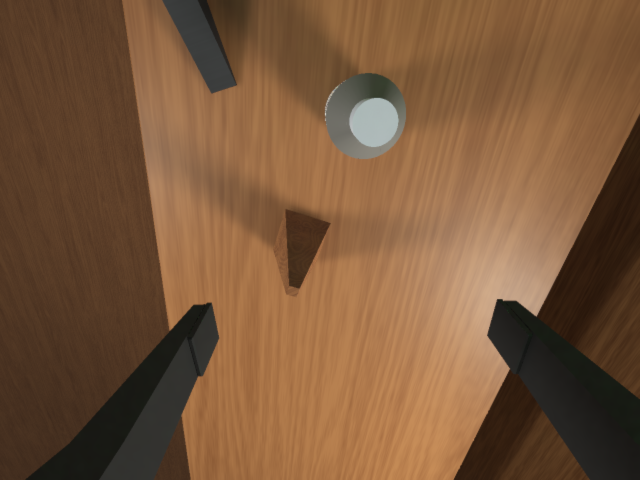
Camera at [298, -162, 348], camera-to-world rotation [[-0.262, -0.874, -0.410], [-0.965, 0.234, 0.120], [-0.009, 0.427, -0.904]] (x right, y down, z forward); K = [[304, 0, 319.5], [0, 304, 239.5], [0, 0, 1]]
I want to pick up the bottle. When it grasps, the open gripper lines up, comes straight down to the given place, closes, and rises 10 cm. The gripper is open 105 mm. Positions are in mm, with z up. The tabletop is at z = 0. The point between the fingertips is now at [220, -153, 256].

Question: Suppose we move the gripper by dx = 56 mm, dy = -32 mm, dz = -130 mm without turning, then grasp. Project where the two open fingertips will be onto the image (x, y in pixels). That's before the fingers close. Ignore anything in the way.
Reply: [286, 122] and [441, 118]

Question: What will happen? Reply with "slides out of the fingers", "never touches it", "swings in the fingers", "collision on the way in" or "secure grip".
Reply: secure grip
